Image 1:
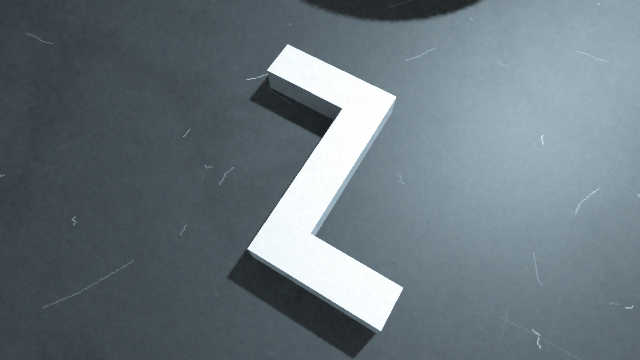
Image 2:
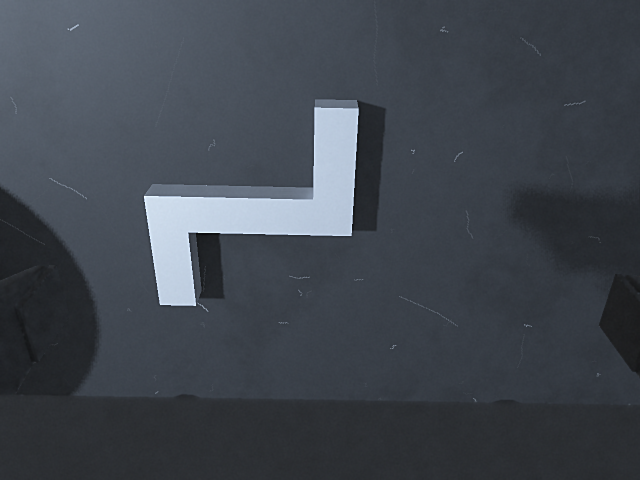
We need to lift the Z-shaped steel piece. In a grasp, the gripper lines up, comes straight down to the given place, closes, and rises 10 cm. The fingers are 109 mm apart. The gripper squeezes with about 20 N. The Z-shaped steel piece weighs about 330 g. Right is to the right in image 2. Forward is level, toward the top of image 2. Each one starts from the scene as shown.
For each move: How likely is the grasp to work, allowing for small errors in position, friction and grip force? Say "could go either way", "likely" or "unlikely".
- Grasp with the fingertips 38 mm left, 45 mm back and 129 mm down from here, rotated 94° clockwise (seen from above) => could go either way
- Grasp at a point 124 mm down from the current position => unlikely
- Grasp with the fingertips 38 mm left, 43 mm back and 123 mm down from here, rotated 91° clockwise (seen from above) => unlikely
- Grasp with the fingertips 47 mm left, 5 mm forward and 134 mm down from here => unlikely
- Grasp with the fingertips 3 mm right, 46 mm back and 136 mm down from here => unlikely
